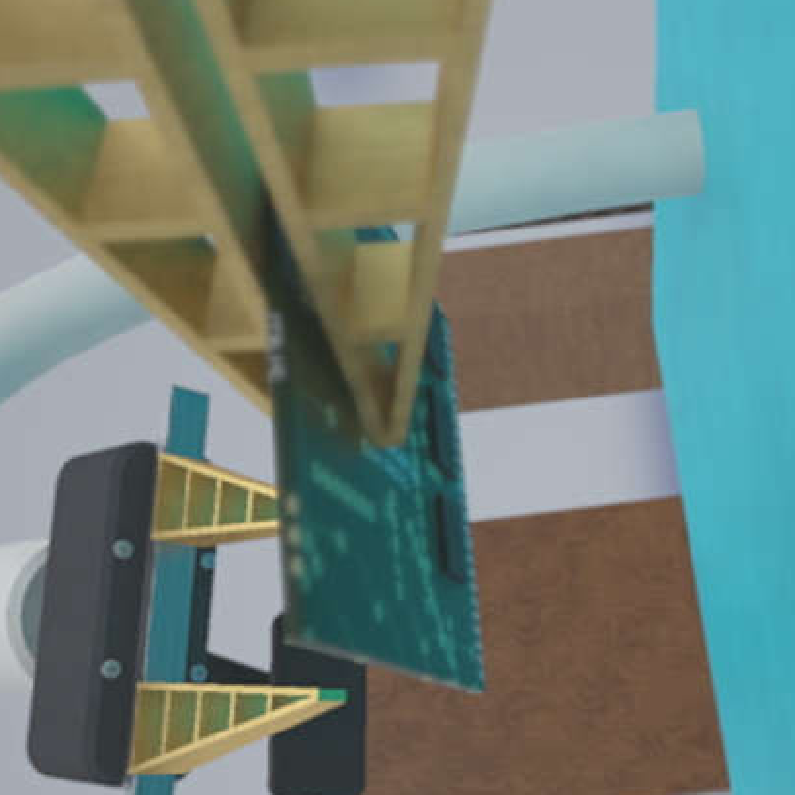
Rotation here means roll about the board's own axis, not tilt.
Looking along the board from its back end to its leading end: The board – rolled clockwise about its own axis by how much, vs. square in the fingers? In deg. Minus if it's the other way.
-4
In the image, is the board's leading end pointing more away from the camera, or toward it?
Away
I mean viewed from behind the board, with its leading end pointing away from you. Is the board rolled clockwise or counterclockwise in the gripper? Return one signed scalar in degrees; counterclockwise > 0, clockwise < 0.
4
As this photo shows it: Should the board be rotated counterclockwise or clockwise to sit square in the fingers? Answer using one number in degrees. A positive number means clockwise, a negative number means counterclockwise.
4
